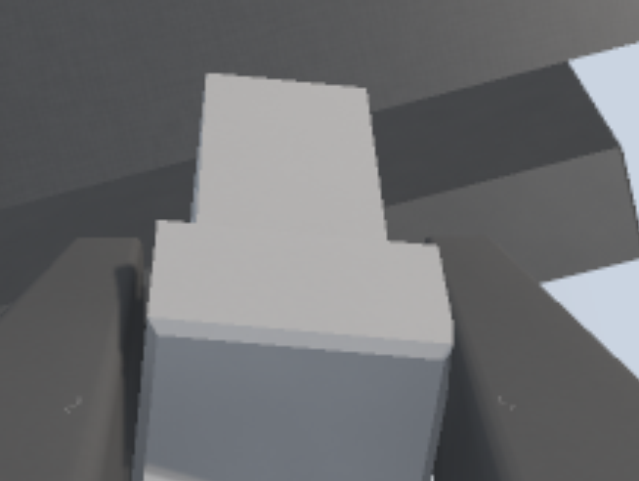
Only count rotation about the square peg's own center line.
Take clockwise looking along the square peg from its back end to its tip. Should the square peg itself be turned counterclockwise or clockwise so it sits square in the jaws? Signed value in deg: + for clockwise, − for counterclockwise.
-6
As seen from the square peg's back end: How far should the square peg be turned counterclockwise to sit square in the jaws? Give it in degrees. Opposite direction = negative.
6
